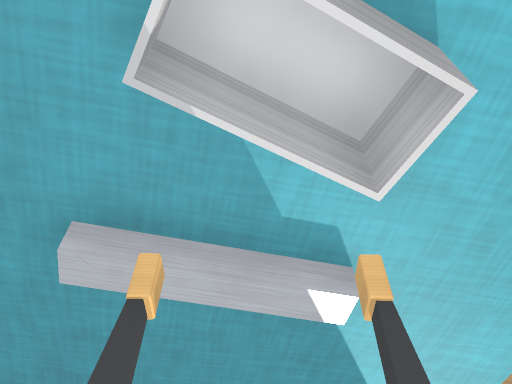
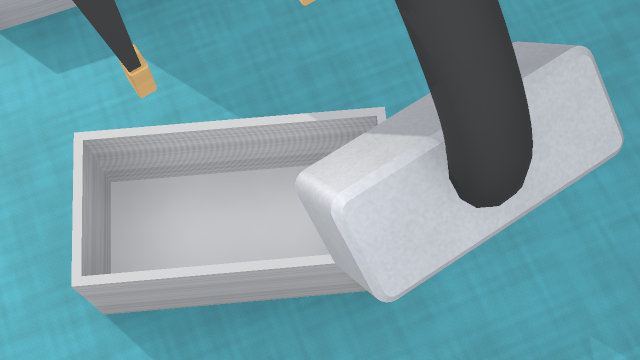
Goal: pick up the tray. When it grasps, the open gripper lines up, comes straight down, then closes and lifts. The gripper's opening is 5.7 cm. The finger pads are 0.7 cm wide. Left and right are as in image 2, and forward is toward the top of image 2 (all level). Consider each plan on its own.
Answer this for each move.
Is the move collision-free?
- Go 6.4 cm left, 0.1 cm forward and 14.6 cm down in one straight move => No
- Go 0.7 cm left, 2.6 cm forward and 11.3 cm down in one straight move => No
